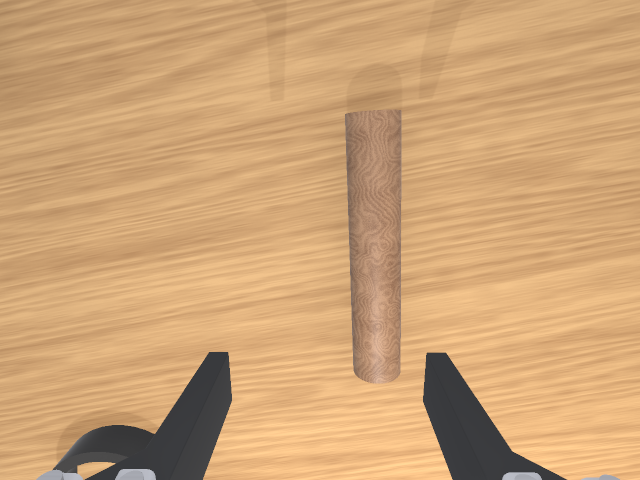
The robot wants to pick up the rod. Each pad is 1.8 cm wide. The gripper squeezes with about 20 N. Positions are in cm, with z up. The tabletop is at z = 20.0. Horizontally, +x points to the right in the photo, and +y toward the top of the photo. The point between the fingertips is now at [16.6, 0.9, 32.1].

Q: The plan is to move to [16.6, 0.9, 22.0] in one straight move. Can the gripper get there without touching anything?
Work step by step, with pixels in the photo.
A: Path of the gripper's tip: [327, 377] to [326, 270]
Height above the table: 12.1 cm to 2.0 cm
After 9.2 cm, a finger hits the rod at [381, 290].
Answer: No.

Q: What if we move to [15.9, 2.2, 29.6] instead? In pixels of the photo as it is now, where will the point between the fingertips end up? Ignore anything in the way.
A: [308, 306]

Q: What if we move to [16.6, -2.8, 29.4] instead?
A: [326, 415]

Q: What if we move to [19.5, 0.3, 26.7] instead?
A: [390, 319]

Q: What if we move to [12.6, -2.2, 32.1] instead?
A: [206, 456]

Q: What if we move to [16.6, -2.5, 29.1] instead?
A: [326, 405]

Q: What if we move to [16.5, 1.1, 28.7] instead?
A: [323, 321]

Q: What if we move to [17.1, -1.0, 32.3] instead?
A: [342, 436]

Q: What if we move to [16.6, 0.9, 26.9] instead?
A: [326, 307]
